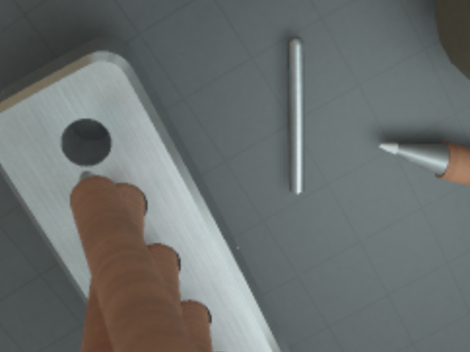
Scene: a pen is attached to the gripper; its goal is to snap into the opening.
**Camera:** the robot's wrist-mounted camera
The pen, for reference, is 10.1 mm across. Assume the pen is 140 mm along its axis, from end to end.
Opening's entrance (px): (86, 142)
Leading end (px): (84, 171)
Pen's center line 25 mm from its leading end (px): (100, 212)
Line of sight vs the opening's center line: 18 deg
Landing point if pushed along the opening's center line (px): (87, 155)
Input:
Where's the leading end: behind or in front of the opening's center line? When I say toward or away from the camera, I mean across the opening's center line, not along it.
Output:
Behind
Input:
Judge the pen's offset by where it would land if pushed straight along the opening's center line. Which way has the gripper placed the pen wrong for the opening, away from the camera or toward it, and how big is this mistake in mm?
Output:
Away from the camera, 2.8 mm.
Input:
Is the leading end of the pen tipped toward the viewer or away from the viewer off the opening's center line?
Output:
Away
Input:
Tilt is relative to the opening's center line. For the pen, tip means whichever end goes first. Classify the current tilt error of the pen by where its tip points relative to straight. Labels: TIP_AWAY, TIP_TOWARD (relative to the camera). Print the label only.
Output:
TIP_AWAY
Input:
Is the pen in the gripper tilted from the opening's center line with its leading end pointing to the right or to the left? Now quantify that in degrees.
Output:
Left, 11 deg
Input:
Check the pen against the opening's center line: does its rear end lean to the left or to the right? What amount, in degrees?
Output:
Right, 11 deg
